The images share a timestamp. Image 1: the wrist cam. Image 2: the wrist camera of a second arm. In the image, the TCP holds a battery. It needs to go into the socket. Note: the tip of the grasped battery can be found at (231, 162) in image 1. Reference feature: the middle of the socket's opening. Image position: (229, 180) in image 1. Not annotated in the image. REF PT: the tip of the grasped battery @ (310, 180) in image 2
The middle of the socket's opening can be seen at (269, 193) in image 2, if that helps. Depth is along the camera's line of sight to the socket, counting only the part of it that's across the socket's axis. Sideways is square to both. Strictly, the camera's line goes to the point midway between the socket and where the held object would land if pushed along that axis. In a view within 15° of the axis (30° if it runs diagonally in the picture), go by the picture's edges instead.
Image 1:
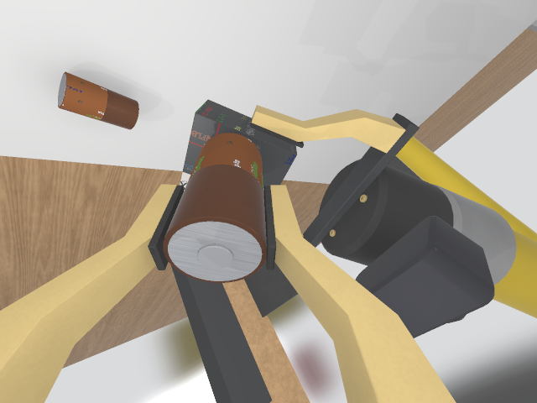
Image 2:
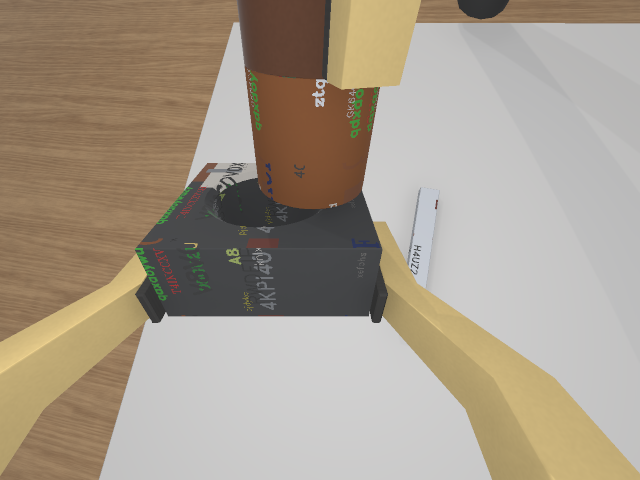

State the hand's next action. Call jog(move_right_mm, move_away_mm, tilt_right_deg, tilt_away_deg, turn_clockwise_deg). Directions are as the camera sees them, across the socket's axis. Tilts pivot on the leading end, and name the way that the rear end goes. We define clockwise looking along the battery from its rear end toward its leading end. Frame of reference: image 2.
jog(-13.5, -1.2, -1, 5, 0)
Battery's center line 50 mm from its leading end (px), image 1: (219, 230)
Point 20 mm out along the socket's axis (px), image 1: (222, 201)
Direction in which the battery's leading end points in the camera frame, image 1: [-0.02, -0.62, 0.78]
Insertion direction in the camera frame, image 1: [0.07, -0.61, 0.79]
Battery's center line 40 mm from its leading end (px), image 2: (315, 17)
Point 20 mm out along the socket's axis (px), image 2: (262, 126)
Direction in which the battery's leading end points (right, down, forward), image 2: [-0.02, 0.75, 0.66]
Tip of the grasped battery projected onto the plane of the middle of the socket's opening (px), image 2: (310, 189)
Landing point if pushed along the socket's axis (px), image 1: (232, 159)

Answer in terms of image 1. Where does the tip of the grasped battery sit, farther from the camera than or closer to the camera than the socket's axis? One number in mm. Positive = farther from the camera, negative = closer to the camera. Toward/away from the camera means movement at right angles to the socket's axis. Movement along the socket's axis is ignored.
-13.4

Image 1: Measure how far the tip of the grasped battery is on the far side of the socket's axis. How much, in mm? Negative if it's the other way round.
-13.4
